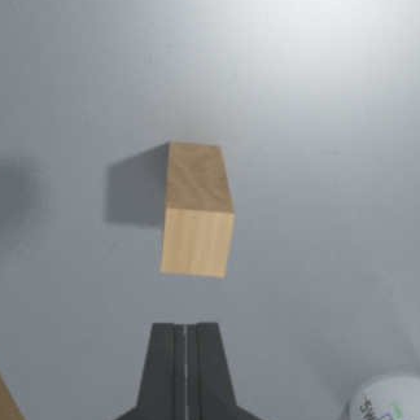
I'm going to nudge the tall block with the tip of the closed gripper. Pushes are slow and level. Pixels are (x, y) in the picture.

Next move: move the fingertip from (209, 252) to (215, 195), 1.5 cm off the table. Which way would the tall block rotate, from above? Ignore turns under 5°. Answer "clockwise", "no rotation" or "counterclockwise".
counterclockwise
